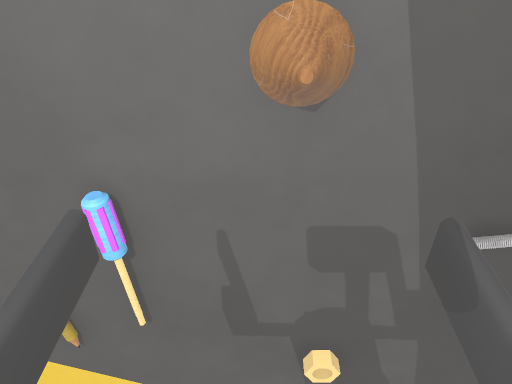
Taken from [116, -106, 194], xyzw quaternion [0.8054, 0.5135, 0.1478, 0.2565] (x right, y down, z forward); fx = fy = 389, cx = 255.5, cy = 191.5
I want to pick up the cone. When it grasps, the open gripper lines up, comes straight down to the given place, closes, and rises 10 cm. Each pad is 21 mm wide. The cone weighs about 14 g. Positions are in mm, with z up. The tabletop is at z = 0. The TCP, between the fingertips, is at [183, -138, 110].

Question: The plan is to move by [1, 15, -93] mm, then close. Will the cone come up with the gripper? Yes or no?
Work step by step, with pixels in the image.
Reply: Open fingertips: [192, 99] and [395, 102]
Their height above the table: 17 mm
Way in: clear.
The fingers overlap it by 10 mm from their tips.
They meet a corner or a slope.
That's too steep for friction to hold.
Answer: No
